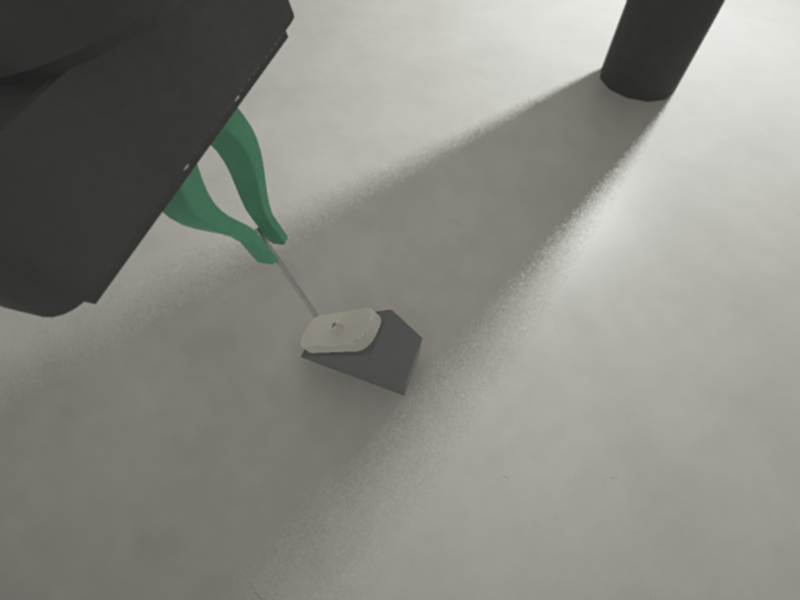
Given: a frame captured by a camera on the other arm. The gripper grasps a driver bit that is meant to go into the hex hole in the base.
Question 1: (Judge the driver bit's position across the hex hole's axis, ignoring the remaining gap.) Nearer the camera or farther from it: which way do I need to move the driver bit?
Nearer the camera.

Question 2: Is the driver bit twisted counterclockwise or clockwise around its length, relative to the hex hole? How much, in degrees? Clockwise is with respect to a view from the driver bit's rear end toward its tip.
Hard to tell from this view: probably between 59° clockwise and 11° counterclockwise. I'd look again from closer, or from another side.

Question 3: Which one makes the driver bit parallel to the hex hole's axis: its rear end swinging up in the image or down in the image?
Down

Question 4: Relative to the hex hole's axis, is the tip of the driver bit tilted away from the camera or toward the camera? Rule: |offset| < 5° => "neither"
Toward

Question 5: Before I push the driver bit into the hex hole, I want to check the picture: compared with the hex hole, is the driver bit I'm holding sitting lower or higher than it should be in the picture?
lower

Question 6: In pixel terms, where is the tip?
(316, 316)

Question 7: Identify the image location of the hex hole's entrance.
(333, 325)

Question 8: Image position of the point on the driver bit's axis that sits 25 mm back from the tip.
(288, 275)

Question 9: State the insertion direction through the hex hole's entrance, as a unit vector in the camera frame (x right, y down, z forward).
[0.62, 0.59, 0.53]

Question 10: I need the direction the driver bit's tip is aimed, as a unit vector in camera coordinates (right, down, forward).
[0.50, 0.83, 0.27]

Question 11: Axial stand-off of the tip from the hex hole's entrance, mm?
9 mm

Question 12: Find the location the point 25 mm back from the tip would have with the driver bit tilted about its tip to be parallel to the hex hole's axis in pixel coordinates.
(278, 286)

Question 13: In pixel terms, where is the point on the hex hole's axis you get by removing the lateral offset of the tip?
(320, 315)

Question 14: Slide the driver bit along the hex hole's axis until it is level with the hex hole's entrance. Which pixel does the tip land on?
(328, 325)
